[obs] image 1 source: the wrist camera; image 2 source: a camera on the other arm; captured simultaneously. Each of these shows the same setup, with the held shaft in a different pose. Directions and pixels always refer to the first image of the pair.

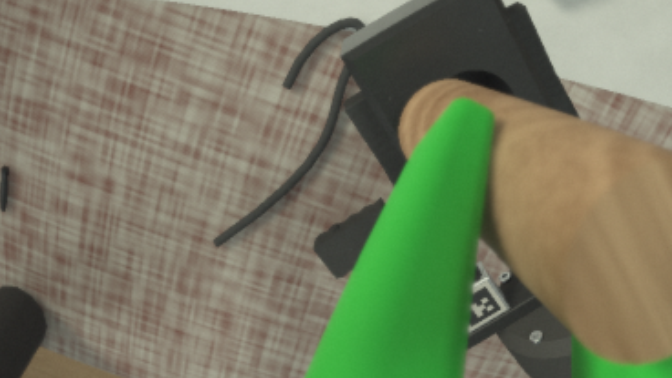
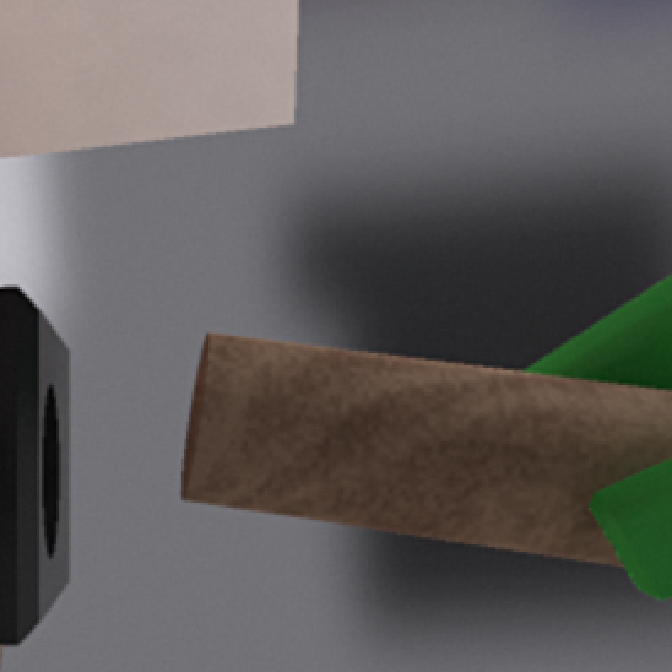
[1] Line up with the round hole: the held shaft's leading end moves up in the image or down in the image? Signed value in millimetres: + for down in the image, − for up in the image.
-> 2.0
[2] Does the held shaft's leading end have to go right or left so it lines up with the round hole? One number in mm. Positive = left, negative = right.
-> -8.4

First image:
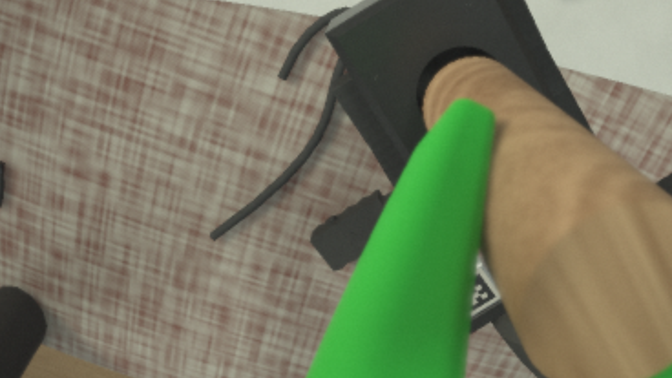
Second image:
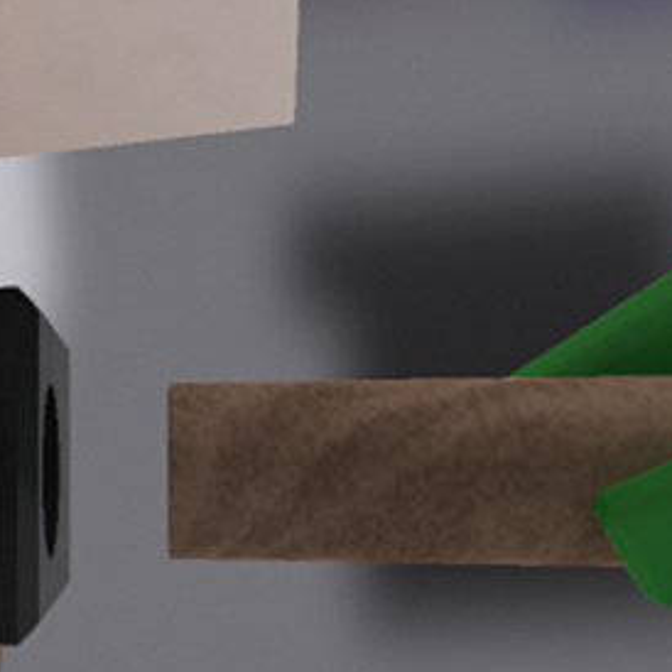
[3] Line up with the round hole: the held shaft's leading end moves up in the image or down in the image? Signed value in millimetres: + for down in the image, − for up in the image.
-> 0.0
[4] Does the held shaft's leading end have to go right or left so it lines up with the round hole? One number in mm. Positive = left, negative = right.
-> -0.1

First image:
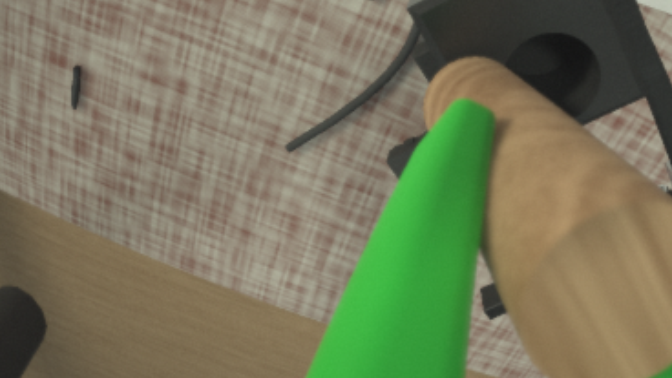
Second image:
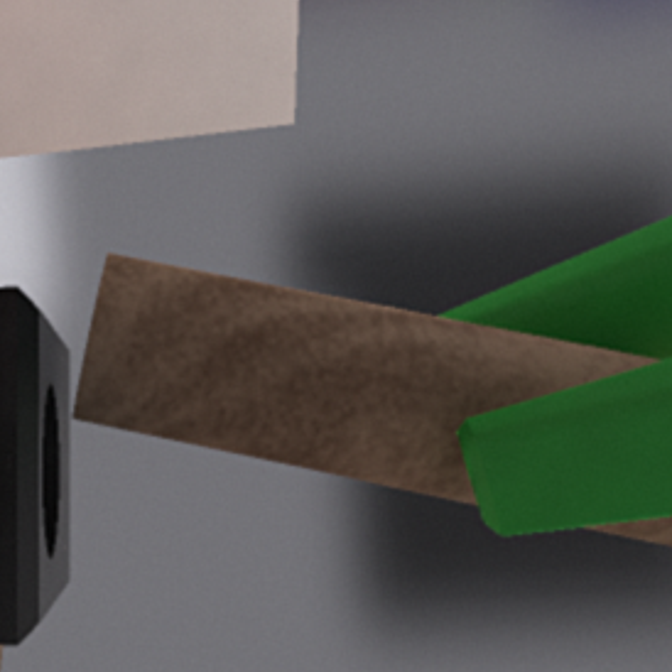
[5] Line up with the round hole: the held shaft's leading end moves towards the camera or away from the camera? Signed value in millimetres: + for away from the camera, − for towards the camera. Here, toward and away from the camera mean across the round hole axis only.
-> -0.1
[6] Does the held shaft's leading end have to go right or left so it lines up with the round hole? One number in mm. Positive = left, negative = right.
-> -17.4

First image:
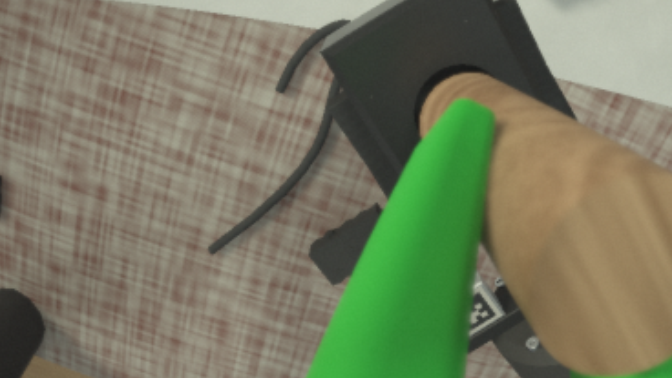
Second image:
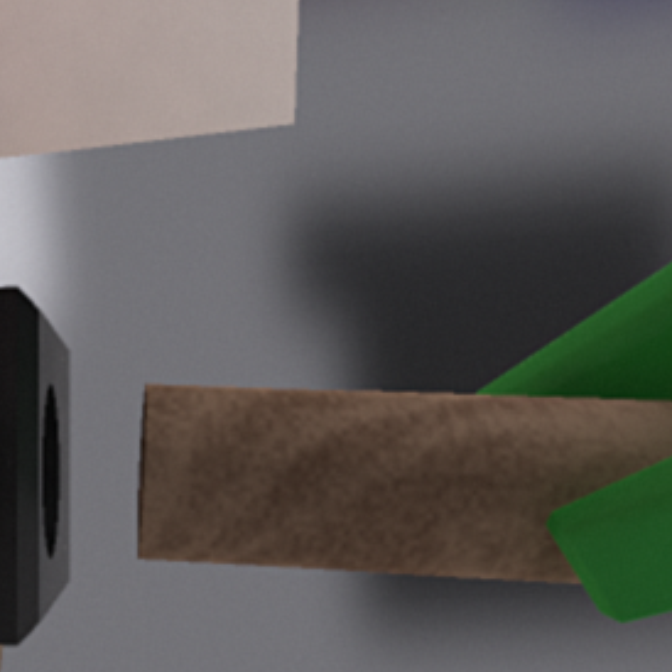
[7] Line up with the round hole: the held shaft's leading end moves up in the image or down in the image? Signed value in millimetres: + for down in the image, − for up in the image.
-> 0.0
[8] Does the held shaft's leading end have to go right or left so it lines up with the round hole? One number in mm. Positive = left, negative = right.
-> 0.0

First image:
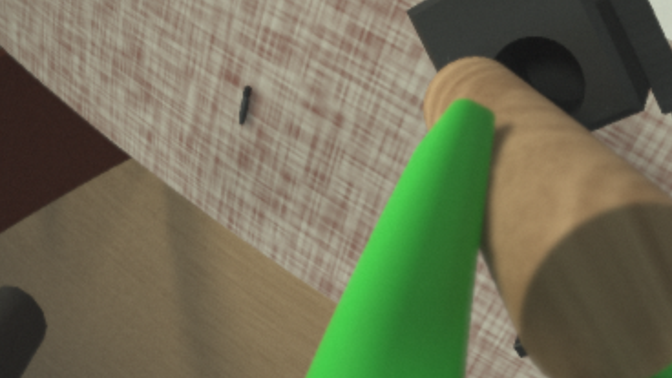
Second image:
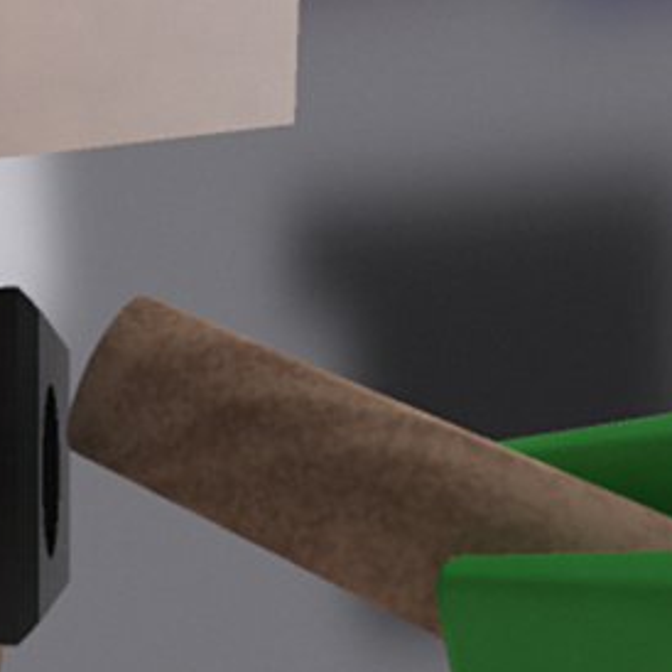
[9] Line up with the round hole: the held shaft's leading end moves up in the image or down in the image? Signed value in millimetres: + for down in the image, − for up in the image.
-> -3.1
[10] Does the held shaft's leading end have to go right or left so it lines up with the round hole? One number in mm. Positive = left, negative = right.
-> -11.6

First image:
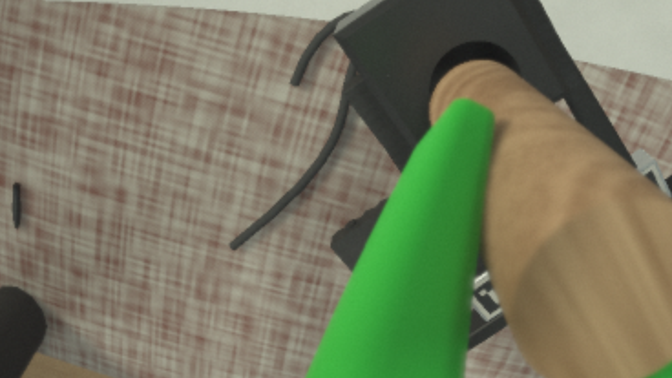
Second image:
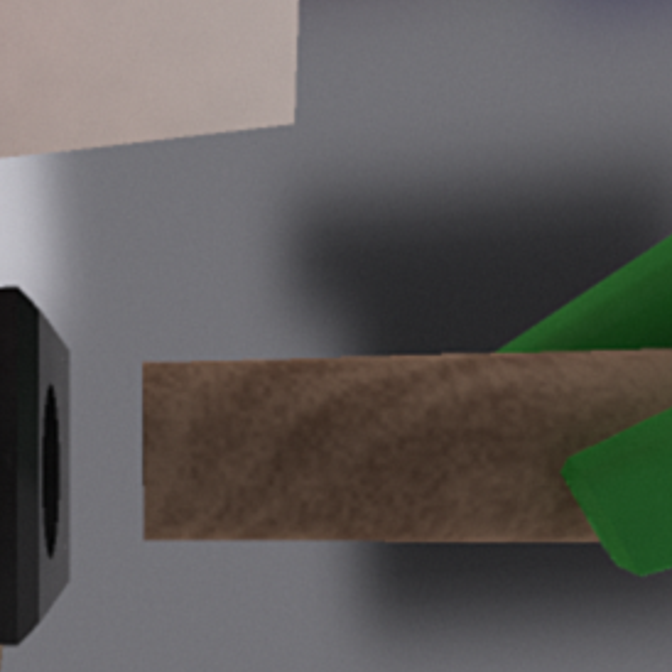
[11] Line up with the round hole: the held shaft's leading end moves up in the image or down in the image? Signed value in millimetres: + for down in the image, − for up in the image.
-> -2.4
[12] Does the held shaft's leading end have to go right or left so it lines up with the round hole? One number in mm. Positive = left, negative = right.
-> -1.4
